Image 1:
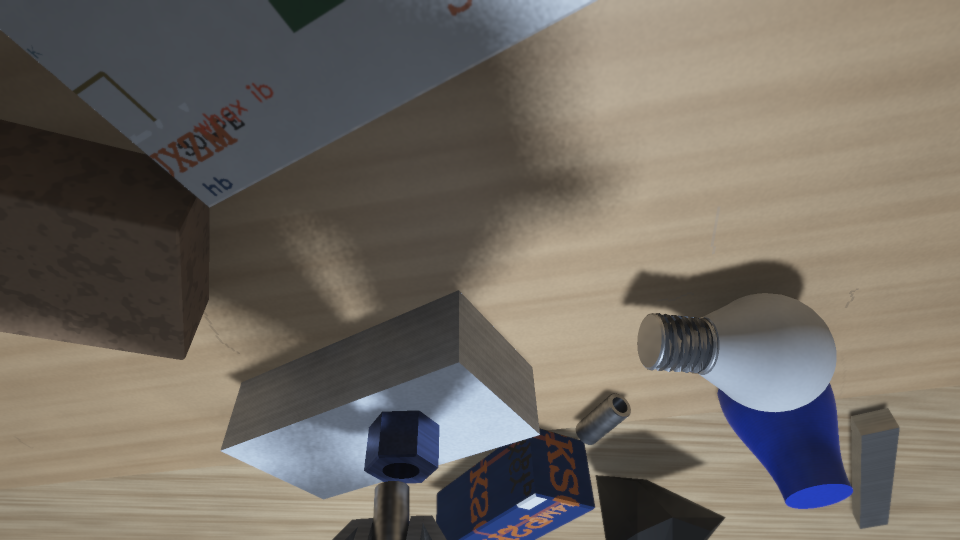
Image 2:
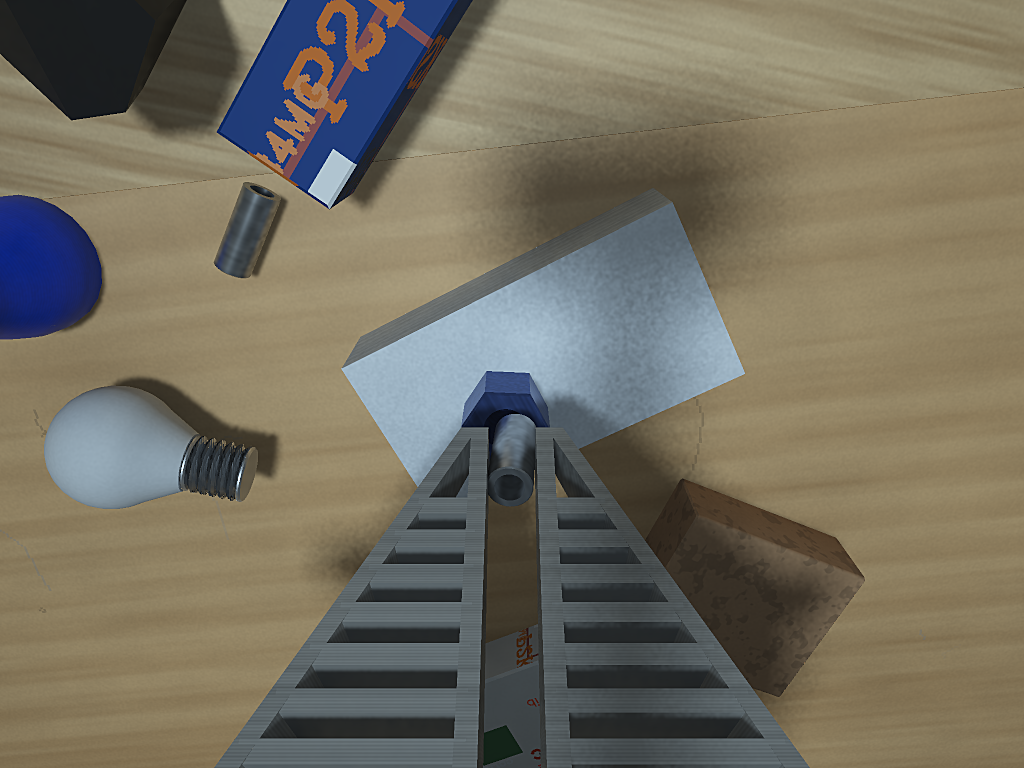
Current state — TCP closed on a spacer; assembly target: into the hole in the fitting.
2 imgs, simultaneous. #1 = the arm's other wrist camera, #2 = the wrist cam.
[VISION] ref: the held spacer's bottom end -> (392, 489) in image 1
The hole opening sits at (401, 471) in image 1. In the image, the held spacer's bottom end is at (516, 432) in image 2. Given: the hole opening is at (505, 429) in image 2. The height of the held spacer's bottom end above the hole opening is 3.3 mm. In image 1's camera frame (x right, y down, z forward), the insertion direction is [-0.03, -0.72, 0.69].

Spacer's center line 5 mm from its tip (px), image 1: (391, 513)
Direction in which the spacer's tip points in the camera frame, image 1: [-0.09, -0.67, 0.73]
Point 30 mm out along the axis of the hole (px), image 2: (504, 523)
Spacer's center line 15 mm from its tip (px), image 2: (510, 480)
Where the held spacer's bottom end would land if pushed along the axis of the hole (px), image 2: (516, 424)
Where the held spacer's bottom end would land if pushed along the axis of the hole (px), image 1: (393, 473)

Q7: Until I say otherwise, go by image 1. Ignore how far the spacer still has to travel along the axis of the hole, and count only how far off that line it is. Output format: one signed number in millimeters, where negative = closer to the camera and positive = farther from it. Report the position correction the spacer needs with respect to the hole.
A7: -1

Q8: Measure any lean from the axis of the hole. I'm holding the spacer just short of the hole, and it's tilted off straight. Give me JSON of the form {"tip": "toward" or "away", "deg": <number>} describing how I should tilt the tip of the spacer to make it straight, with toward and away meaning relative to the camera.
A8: {"tip": "toward", "deg": 4}

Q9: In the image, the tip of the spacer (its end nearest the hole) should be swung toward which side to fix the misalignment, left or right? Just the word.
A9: right

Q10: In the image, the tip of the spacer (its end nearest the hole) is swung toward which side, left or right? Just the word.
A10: left
